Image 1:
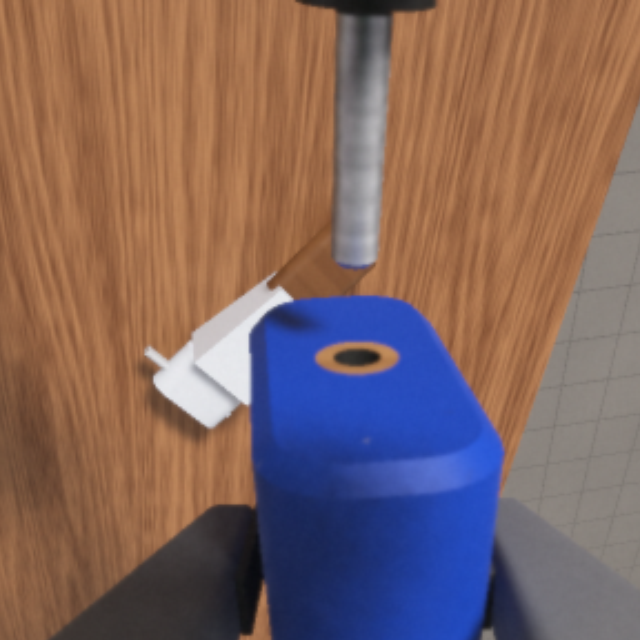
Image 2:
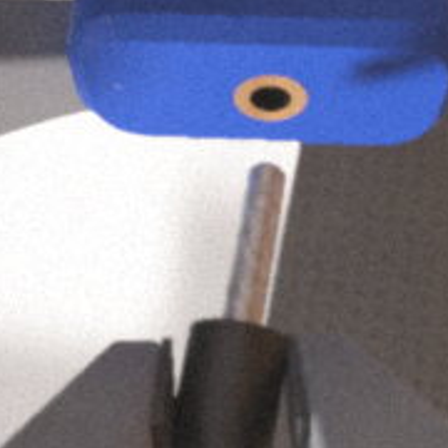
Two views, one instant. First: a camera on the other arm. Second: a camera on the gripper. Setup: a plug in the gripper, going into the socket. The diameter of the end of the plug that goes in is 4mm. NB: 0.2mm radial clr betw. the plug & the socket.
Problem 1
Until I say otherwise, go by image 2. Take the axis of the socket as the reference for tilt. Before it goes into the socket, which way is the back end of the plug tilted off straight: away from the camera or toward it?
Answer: The back end is tilted 2° away from the camera.

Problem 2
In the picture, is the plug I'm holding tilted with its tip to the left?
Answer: No

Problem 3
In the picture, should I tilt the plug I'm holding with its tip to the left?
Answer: Yes
